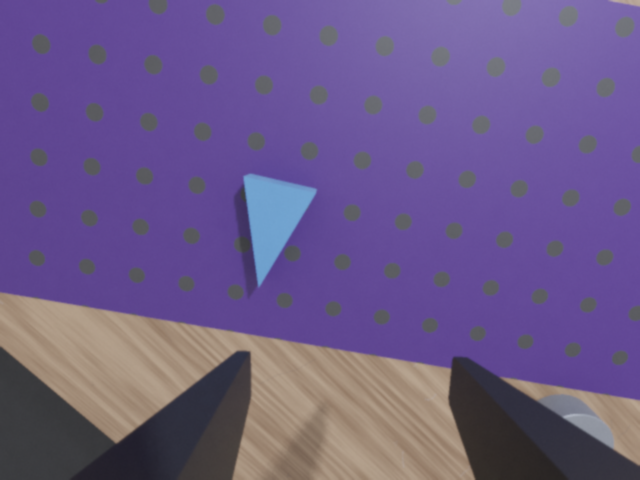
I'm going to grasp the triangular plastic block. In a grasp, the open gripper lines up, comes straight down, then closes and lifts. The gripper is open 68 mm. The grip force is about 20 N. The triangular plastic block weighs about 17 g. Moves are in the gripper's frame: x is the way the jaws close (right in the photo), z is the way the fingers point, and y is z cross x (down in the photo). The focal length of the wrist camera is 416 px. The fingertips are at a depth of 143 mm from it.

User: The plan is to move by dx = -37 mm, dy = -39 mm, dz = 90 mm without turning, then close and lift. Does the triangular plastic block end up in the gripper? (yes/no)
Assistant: yes

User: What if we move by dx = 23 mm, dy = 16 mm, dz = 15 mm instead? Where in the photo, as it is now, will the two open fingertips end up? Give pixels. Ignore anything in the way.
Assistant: [319, 391] and [495, 396]

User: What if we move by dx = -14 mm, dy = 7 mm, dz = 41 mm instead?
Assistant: [237, 335] and [391, 340]

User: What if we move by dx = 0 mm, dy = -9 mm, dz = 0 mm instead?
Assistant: [251, 349] and [452, 354]

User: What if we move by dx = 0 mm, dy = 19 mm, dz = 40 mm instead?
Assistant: [267, 363] and [420, 368]
